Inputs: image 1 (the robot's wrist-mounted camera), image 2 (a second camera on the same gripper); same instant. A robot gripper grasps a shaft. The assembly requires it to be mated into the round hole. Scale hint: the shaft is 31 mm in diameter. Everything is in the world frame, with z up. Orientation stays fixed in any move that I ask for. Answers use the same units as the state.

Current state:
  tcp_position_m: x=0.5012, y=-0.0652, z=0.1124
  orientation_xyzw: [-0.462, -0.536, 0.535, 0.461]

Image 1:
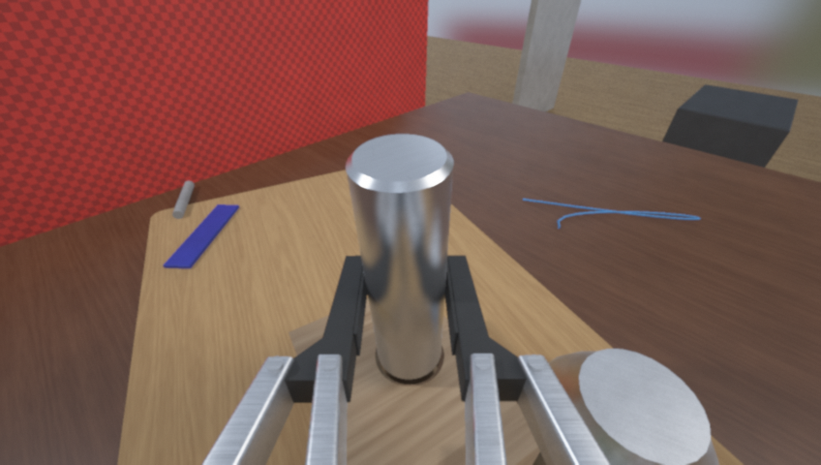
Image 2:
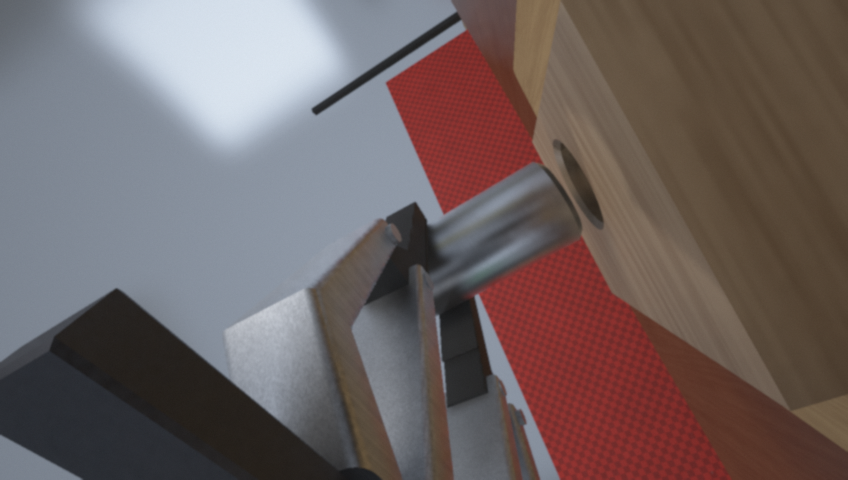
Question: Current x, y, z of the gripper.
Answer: x=0.5012, y=-0.0652, z=0.1124

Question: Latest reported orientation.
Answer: [-0.462, -0.536, 0.535, 0.461]

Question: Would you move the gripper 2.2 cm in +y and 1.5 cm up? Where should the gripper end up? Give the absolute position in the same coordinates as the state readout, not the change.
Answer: x=0.5012, y=-0.0432, z=0.1274
